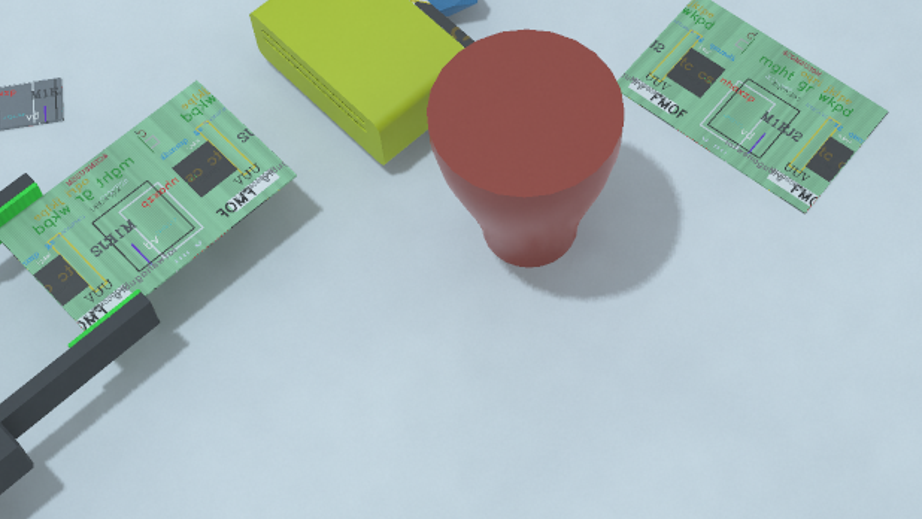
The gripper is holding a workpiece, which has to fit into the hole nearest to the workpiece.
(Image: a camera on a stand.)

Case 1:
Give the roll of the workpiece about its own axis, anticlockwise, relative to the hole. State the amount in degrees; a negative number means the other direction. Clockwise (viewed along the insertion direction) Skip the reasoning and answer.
0
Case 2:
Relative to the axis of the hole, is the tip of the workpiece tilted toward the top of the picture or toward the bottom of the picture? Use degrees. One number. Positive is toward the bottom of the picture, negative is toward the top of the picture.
0
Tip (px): (246, 127)
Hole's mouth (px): (312, 75)
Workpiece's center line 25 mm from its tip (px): (189, 171)
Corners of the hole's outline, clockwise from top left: (263, 30), (361, 120), (362, 122), (264, 33)
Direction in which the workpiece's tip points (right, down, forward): [0.71, -0.61, 0.37]
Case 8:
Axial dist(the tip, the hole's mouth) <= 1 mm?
No
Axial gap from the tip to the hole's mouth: 30 mm
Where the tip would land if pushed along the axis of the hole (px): (312, 76)
